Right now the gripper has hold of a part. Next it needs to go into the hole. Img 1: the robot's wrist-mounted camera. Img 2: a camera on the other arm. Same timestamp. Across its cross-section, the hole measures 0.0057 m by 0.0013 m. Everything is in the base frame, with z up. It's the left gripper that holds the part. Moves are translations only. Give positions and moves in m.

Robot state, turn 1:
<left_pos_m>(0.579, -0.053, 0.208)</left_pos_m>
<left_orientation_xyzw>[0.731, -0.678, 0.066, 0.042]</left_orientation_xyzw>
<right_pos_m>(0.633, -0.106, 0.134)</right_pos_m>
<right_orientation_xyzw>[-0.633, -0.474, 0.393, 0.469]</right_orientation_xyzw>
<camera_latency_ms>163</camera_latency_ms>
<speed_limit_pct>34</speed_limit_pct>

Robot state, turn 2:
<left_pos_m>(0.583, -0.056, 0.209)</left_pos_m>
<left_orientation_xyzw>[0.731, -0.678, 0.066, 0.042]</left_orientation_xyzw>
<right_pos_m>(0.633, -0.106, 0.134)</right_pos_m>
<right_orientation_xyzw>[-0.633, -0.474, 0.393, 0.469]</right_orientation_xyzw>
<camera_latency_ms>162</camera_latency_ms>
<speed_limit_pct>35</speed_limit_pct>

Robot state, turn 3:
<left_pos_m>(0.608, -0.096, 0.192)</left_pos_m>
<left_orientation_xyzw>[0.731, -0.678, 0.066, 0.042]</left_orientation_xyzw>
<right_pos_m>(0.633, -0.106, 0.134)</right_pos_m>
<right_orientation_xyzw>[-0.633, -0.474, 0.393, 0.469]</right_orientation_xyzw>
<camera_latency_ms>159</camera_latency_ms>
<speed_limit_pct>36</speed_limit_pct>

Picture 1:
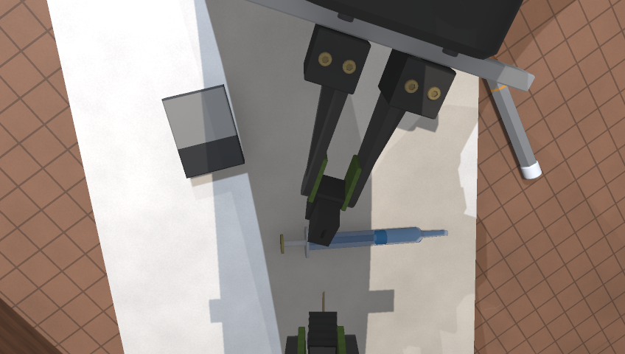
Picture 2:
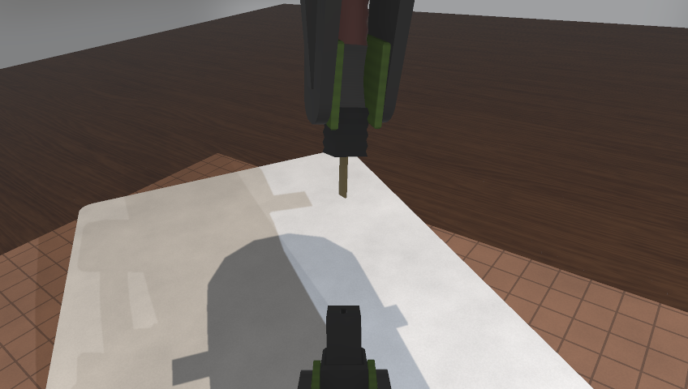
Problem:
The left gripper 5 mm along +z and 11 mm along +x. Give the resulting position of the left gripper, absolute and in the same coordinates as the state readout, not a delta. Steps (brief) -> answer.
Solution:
Now at (0.608, -0.096, 0.192)
Move by (0.011, 0.000, 0.005)
x: 0.608 + 0.011 = 0.619
y: -0.096 + 0.000 = -0.096
z: 0.192 + 0.005 = 0.197
So: (0.619, -0.096, 0.197)
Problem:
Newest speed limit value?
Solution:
36%
